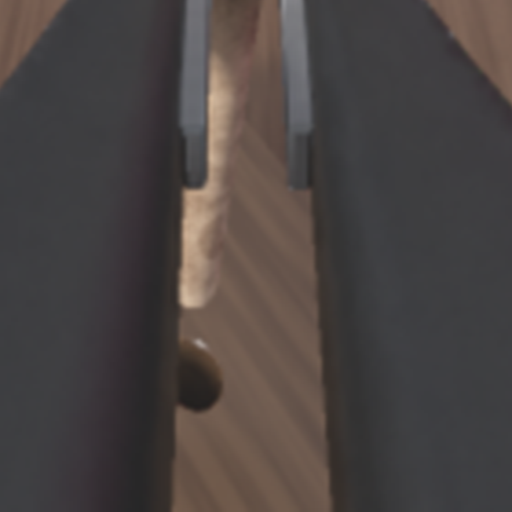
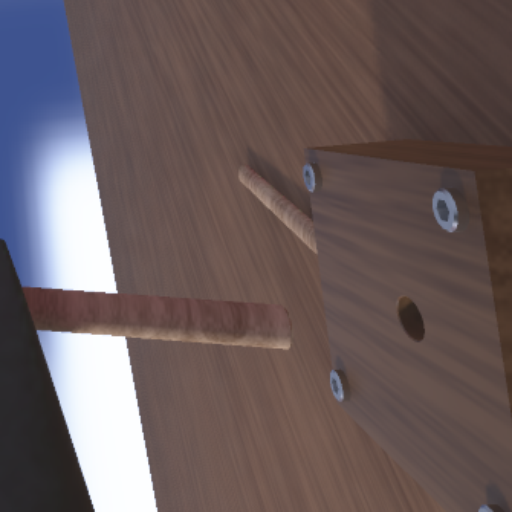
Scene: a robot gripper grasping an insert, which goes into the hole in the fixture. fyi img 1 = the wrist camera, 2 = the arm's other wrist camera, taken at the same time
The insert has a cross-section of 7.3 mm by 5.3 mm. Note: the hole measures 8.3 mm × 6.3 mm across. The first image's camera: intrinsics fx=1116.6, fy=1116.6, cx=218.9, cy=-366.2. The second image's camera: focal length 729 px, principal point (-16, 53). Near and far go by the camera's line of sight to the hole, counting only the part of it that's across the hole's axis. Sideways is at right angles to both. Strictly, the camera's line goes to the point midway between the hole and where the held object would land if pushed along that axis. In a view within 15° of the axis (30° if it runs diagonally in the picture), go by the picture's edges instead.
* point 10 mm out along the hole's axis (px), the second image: (343, 322)
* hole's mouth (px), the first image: (191, 374)
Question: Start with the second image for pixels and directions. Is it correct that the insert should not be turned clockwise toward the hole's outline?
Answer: Yes
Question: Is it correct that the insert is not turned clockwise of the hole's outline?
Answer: No
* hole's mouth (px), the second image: (409, 318)
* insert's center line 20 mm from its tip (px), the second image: (157, 317)
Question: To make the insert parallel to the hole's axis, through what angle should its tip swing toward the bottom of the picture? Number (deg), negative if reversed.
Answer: -8
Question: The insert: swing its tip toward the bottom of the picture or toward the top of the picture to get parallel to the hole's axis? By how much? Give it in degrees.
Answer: 8° up
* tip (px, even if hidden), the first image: (193, 278)
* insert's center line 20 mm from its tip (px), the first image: (212, 141)
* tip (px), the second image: (286, 326)
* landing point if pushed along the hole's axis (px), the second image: (412, 318)
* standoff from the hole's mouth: 19 mm
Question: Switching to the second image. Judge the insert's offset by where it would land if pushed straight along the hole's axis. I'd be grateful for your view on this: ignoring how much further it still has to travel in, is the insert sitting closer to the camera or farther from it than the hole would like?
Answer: closer
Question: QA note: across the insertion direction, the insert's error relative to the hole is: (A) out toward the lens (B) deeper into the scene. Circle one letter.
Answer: A
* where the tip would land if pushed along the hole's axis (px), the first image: (198, 379)
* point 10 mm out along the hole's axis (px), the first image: (189, 322)
